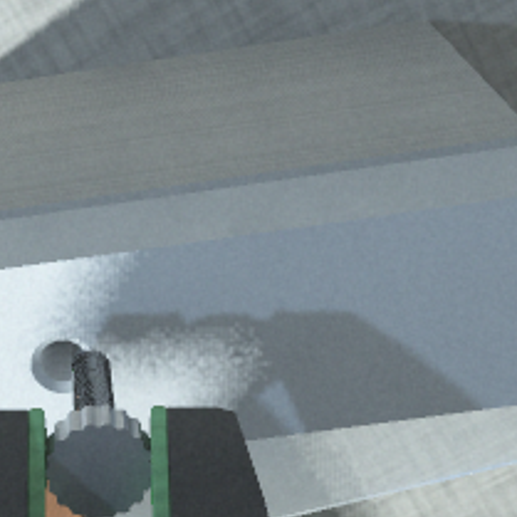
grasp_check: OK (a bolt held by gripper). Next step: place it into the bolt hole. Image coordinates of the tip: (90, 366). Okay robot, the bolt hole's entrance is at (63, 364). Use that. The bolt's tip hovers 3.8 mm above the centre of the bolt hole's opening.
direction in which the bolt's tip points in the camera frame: [-0.05, -0.45, 0.89]
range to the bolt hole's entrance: 14.2 cm
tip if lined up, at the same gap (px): (62, 381)
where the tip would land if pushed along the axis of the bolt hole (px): (90, 349)
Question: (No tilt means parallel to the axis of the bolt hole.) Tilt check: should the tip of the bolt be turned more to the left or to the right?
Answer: right
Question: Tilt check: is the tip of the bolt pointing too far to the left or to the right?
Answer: left
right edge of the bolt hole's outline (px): (86, 365)
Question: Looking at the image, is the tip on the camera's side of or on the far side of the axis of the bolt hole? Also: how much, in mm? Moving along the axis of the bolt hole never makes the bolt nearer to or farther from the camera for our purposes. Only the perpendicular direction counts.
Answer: 2 mm to the camera's side
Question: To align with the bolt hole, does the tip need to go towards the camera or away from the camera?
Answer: away
